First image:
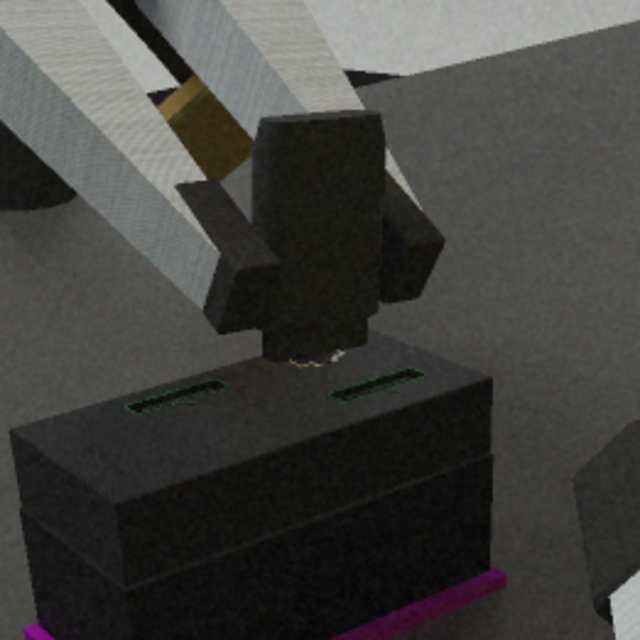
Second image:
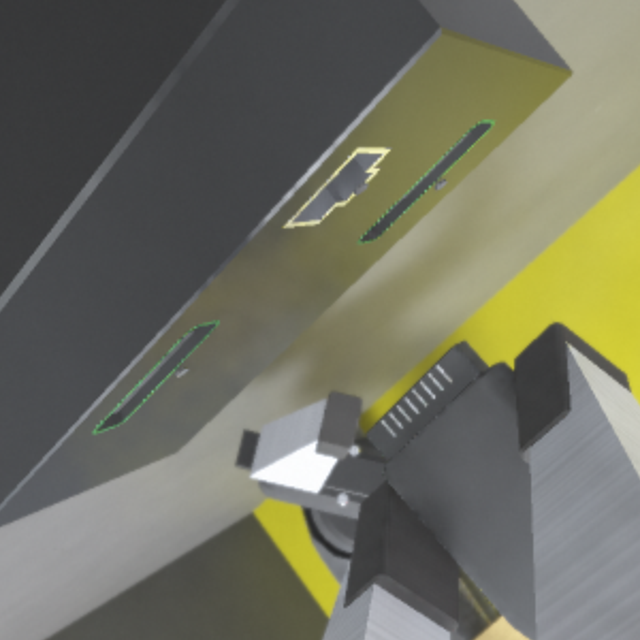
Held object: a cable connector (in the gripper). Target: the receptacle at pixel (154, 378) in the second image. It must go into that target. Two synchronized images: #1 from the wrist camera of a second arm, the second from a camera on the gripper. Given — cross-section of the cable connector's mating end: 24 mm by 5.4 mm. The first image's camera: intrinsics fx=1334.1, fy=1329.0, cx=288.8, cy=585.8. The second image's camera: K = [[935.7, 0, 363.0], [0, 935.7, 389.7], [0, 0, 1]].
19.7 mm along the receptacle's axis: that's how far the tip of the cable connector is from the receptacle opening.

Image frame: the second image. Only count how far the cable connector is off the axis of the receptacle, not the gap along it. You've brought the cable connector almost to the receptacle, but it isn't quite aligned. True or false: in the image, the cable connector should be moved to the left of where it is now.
True
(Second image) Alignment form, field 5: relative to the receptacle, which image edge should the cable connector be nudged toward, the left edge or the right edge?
Left edge
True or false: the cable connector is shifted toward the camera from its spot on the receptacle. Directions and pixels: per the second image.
False
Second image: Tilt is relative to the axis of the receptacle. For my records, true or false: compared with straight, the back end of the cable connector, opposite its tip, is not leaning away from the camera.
True
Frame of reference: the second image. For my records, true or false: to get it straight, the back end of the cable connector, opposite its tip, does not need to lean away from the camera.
False
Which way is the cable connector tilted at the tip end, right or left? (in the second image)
Left
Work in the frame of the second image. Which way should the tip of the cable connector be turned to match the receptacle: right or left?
Right
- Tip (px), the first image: (315, 351)
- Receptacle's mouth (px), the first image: (178, 396)
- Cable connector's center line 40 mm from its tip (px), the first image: (320, 150)
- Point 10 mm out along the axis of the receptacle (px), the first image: (174, 355)
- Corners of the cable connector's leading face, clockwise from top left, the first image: (260, 357), (353, 338), (369, 345), (275, 364)
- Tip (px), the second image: (413, 388)
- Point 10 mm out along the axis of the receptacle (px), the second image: (196, 436)
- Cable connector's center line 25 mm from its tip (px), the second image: (513, 501)
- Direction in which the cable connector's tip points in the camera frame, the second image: [-0.65, -0.75, 0.17]
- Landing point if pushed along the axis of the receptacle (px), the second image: (344, 296)
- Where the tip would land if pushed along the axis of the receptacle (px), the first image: (319, 438)
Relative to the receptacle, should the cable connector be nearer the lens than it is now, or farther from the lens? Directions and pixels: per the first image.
Farther
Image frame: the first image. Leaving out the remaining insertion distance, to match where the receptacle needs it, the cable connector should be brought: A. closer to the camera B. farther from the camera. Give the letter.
B
